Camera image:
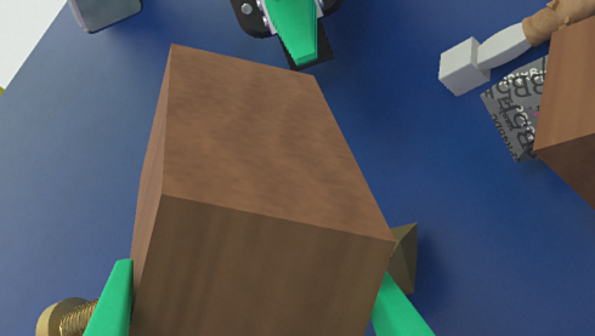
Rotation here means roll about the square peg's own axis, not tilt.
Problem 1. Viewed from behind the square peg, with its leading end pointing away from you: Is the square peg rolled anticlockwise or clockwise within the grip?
Clockwise
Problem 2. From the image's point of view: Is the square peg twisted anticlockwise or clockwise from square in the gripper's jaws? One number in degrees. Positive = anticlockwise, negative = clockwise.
-12
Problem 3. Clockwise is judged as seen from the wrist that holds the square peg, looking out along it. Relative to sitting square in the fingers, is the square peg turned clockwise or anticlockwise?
Clockwise
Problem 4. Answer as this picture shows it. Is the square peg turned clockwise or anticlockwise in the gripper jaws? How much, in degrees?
12° clockwise
